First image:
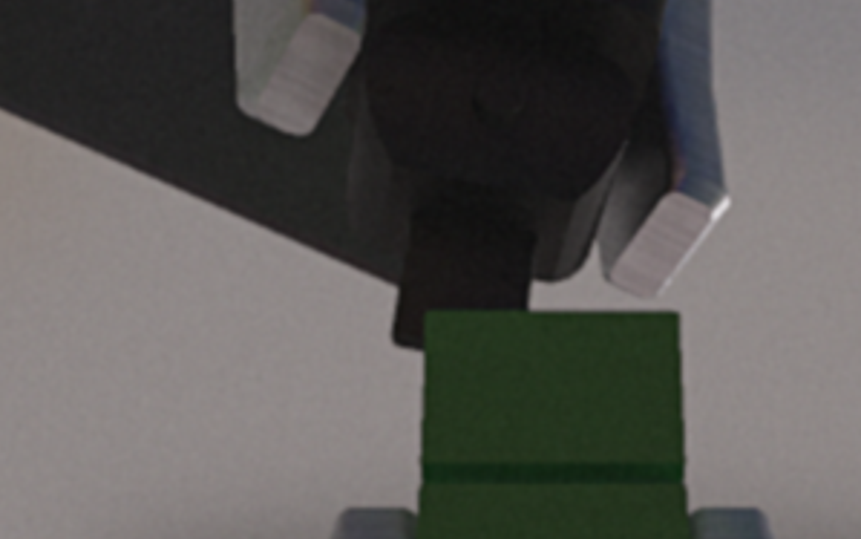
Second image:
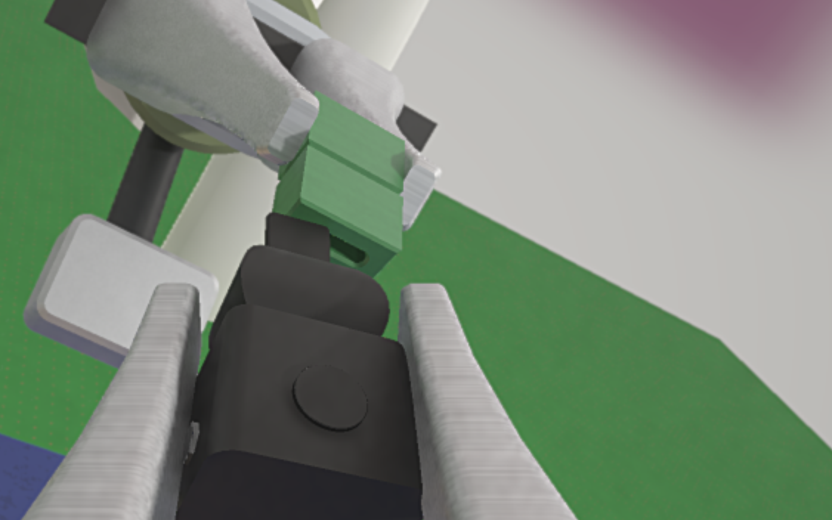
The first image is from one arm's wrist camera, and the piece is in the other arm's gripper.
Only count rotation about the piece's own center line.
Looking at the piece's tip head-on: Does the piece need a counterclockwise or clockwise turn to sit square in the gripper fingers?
clockwise
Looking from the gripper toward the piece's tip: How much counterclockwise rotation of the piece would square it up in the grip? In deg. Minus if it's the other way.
+20
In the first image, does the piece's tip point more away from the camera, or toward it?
toward
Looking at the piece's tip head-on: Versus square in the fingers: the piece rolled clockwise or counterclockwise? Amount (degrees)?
counterclockwise, 20 deg
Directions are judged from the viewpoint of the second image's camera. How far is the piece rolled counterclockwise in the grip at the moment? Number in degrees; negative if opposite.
-20
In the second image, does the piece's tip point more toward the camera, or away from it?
away
